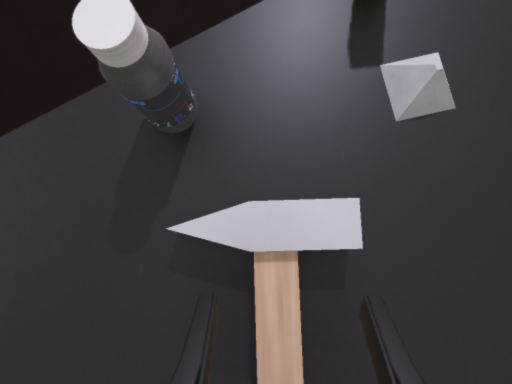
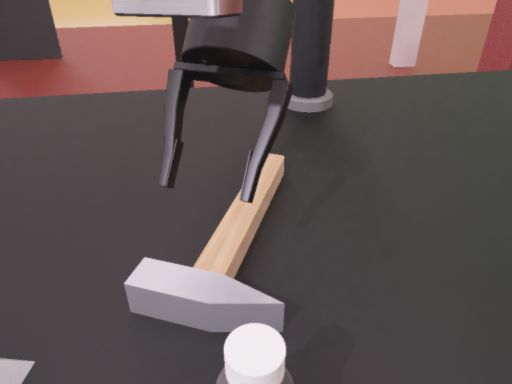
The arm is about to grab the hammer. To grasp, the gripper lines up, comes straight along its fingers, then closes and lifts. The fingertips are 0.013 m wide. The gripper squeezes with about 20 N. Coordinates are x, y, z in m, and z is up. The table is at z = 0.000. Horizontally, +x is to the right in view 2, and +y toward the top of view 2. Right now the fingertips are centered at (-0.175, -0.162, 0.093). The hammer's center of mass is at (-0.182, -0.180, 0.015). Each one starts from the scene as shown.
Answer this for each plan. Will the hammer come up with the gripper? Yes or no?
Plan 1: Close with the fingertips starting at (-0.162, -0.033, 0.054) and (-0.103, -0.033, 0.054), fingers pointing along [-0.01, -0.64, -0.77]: No
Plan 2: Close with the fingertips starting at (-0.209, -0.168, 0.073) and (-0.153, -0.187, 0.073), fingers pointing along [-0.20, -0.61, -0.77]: No
